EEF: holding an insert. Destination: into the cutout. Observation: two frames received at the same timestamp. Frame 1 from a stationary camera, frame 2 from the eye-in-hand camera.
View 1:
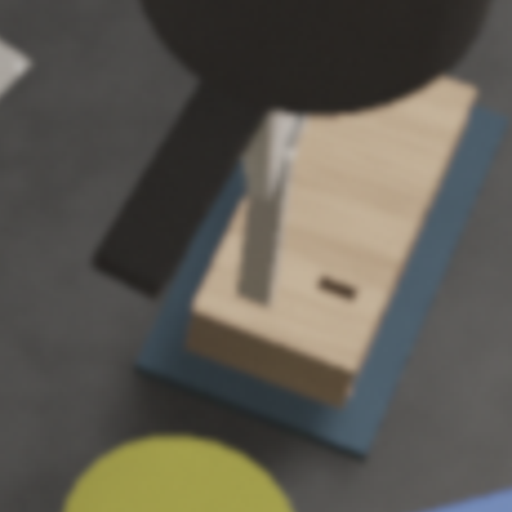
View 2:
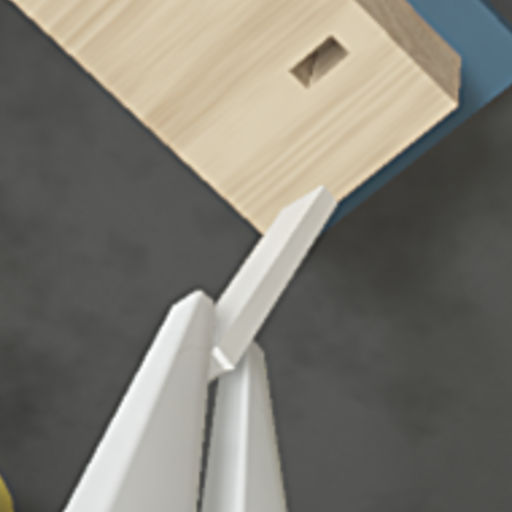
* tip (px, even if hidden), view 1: (255, 299)
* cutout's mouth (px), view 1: (337, 288)
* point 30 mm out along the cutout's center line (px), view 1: (360, 203)
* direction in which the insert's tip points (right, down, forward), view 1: [0.07, 0.69, 0.72]
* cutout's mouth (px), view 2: (319, 62)
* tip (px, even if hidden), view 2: (311, 204)
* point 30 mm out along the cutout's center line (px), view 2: (290, 172)
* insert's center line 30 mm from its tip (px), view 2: (235, 318)
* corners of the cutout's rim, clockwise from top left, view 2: (288, 70), (331, 34), (350, 53), (307, 89)
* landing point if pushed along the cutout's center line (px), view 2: (315, 184)
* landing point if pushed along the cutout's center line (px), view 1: (251, 313)

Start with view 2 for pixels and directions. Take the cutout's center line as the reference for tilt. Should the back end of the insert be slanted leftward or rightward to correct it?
It should be slanted rightward.

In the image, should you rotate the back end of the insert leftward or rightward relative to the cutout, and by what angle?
Rightward, 10°

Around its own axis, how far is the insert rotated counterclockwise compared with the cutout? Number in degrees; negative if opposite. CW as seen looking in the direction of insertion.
-6

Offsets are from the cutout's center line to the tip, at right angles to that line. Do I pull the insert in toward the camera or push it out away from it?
Pull it in toward the camera, 17.5 mm.

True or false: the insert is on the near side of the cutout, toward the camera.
False
